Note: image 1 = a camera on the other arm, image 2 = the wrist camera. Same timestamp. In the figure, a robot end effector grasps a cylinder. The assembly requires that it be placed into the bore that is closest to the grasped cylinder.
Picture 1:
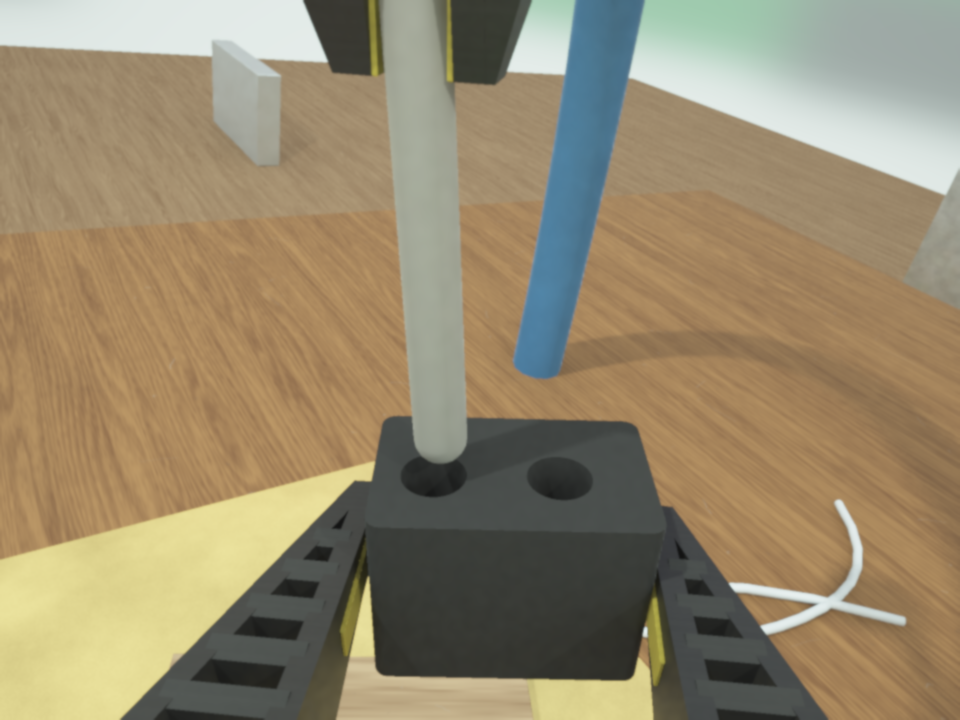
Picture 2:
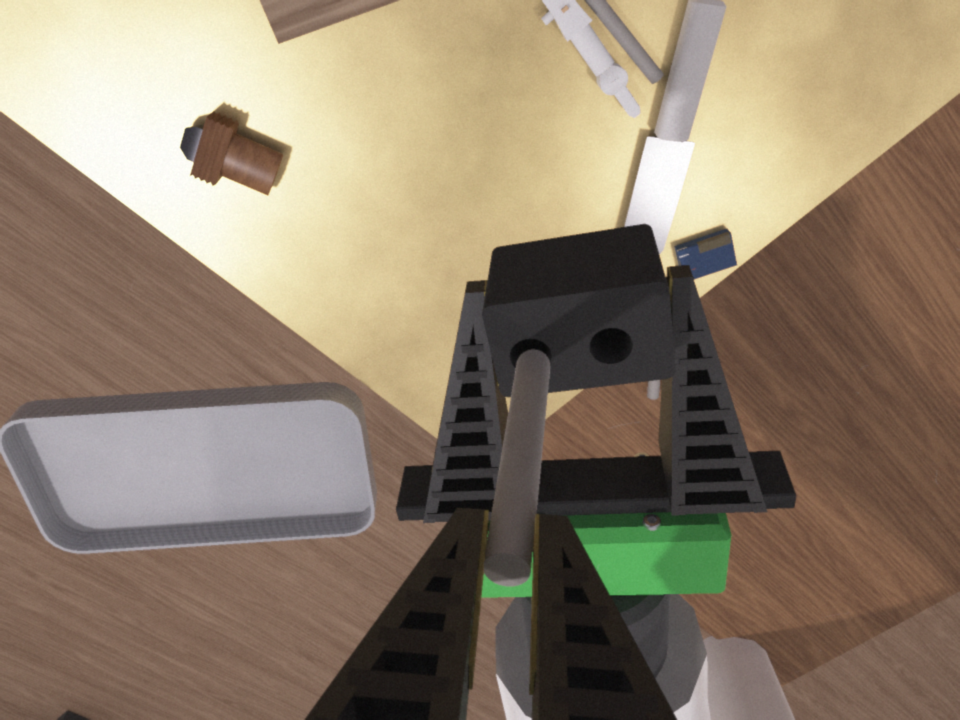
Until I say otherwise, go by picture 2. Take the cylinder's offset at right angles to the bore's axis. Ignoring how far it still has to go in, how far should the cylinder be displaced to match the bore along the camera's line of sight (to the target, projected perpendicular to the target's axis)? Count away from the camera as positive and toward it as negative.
+1 mm

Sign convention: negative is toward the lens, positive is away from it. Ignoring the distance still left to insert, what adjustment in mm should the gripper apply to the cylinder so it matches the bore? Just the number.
1
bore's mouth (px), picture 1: [433, 474]
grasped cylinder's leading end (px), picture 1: [441, 457]
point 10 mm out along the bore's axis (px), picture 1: [433, 419]
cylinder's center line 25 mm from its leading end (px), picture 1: [432, 302]
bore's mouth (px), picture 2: [530, 356]
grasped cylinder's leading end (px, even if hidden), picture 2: [534, 357]
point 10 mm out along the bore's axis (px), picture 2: [529, 381]
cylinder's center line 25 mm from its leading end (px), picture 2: [525, 425]
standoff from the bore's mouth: 2 mm
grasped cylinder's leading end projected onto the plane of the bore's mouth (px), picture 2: [534, 351]
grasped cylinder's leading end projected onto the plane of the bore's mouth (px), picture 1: [441, 470]

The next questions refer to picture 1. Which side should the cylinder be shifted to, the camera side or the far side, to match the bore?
The camera side, 1 mm.
